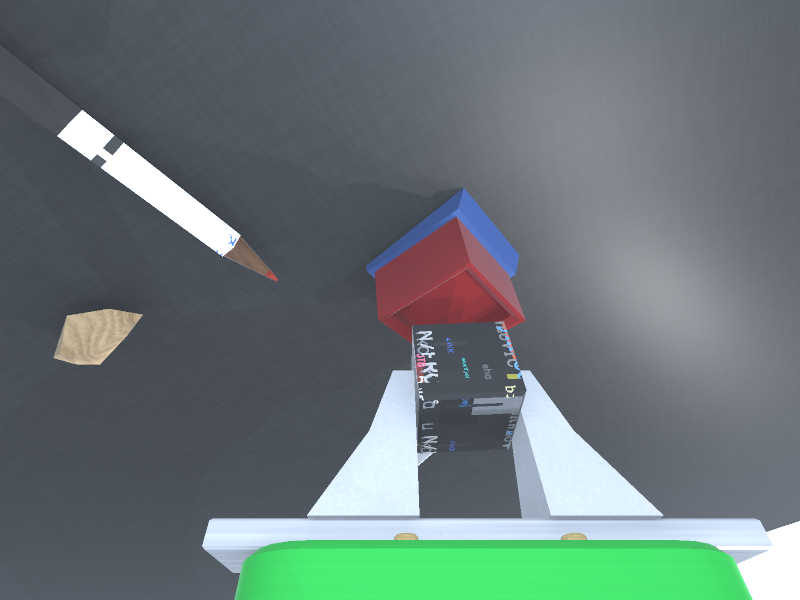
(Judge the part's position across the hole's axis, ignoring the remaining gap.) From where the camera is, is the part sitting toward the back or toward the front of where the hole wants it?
back

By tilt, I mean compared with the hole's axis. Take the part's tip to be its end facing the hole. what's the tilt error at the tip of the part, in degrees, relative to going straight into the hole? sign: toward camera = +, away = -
-5°

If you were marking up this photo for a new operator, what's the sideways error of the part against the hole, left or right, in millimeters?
Left, 2.1 mm
